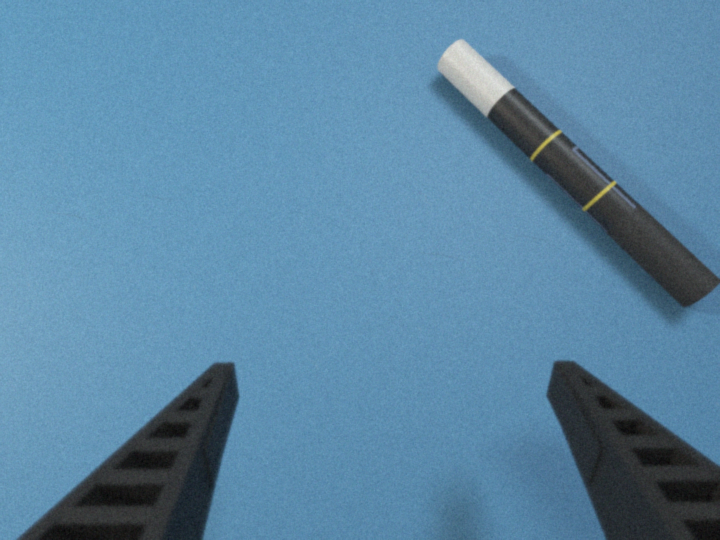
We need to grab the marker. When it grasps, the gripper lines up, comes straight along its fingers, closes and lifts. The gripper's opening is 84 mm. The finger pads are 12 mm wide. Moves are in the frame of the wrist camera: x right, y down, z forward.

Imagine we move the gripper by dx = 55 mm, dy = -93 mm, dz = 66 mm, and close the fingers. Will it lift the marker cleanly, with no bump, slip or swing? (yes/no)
no

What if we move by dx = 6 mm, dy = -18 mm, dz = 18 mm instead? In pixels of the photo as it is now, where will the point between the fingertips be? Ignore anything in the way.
[411, 307]

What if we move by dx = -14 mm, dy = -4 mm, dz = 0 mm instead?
[342, 362]

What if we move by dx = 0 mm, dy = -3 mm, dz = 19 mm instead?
[389, 356]
